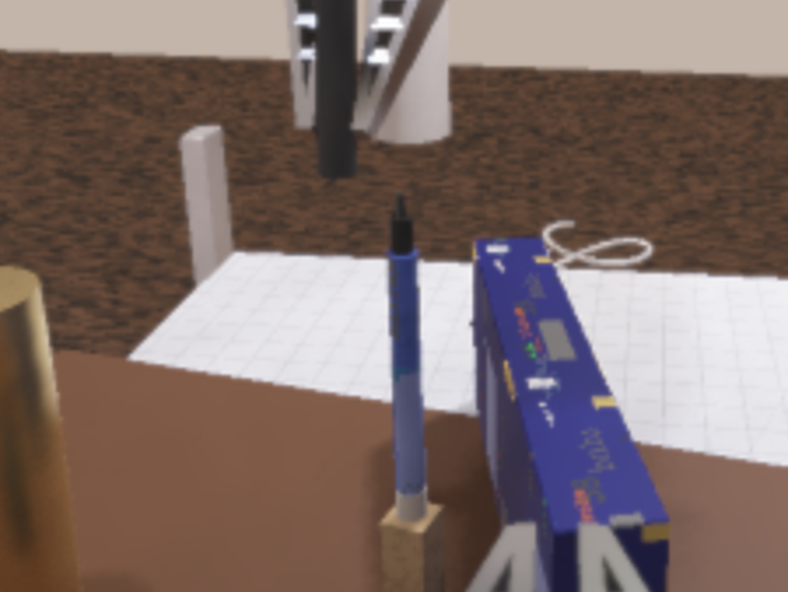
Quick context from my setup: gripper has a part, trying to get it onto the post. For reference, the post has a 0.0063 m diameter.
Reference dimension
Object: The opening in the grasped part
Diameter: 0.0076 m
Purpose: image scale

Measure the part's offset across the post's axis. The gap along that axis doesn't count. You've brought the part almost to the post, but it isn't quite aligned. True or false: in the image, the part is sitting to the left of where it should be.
True
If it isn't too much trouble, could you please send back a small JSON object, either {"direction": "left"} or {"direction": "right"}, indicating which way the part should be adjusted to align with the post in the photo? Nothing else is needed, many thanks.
{"direction": "right"}
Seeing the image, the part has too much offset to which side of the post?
The left
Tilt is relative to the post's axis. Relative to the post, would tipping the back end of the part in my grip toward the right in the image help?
No
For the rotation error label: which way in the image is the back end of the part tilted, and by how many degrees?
Right, 2.6°
